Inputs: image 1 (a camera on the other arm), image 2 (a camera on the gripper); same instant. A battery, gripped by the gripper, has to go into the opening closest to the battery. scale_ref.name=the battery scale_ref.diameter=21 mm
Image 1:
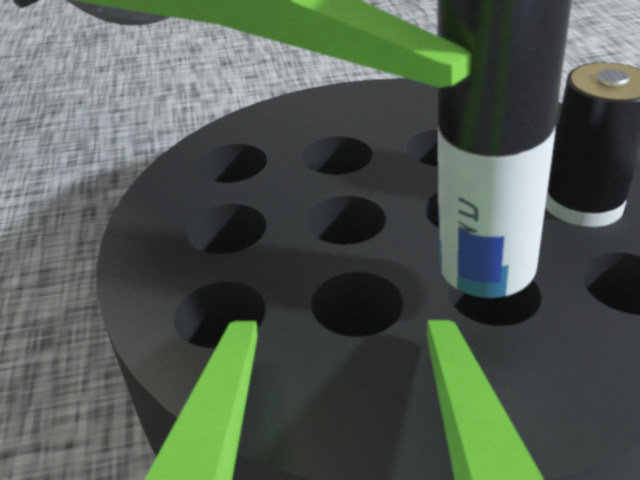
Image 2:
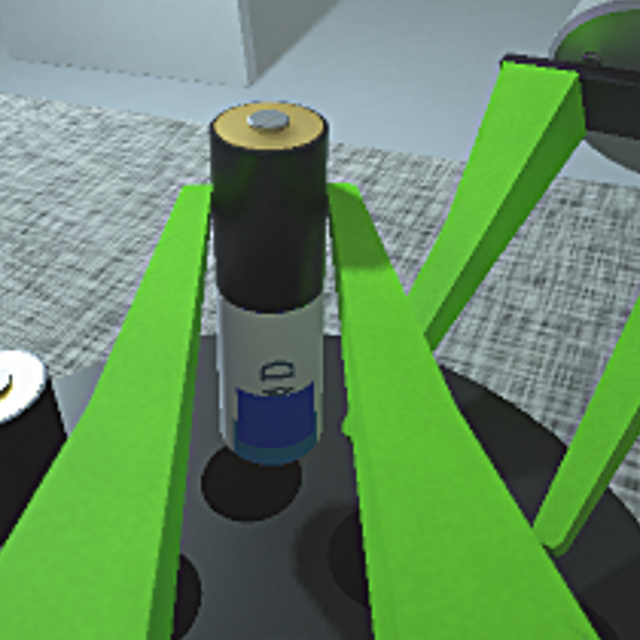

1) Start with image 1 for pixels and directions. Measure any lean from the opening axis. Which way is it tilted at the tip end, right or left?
right
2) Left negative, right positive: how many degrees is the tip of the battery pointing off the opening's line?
3°
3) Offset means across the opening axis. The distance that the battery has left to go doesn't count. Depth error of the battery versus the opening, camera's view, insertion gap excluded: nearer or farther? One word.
nearer
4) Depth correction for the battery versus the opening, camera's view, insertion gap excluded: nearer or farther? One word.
farther
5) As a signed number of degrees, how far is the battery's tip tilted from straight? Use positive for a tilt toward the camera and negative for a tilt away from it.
-5°
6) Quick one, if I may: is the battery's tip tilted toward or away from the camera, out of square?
Away
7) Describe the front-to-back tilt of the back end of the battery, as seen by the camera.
Leaning toward the camera
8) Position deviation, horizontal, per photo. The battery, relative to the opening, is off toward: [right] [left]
Left
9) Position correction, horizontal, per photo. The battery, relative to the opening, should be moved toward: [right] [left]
Right
